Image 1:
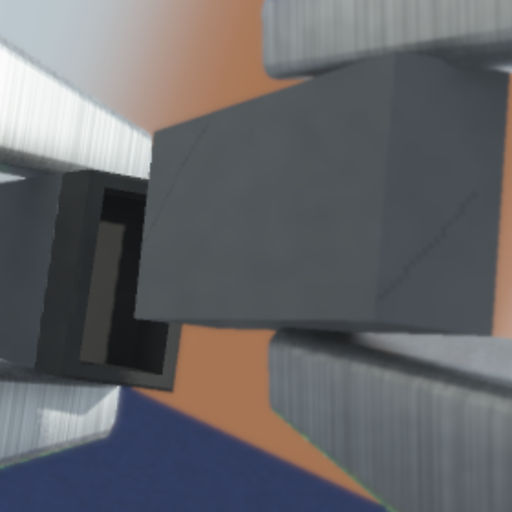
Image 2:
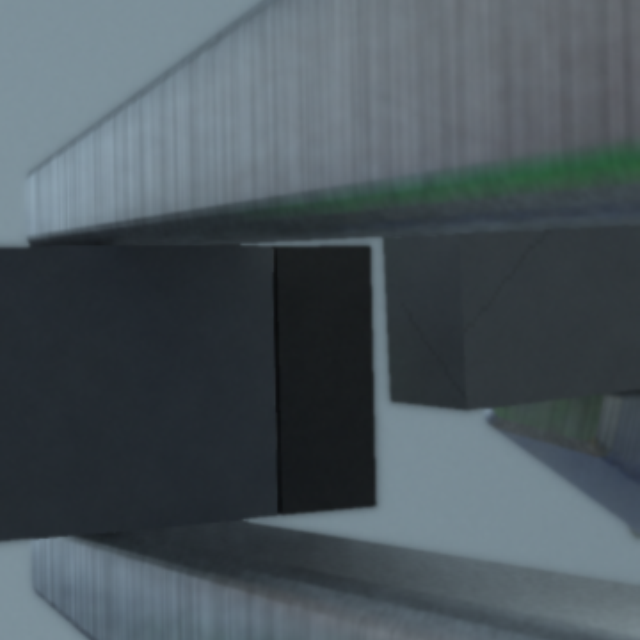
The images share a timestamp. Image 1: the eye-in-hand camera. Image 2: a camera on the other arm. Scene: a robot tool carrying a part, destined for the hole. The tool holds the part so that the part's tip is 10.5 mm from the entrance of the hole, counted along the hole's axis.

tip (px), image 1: (186, 230)
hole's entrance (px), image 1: (133, 281)
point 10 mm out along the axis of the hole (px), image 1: (172, 284)
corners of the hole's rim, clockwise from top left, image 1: (104, 187), (186, 201), (162, 375), (79, 363)
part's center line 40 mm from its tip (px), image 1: (442, 193)
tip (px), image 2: (422, 307)
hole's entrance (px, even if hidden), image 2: (324, 372)
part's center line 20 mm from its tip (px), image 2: (600, 291)
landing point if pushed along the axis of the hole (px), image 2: (319, 310)
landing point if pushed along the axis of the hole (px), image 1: (144, 230)
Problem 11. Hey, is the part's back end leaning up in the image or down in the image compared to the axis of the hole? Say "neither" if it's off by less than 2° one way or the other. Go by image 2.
up
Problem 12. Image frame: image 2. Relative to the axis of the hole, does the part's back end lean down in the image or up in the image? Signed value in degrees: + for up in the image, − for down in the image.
3
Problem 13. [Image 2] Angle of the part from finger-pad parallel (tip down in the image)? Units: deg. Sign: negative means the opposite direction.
7
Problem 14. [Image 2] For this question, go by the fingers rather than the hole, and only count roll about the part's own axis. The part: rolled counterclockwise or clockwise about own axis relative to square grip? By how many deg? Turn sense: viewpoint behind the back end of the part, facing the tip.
clockwise, 10°
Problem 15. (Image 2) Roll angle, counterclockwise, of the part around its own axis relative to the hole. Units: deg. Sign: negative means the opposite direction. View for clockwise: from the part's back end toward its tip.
1
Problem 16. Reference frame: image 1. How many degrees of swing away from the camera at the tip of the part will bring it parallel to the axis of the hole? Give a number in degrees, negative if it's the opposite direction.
0
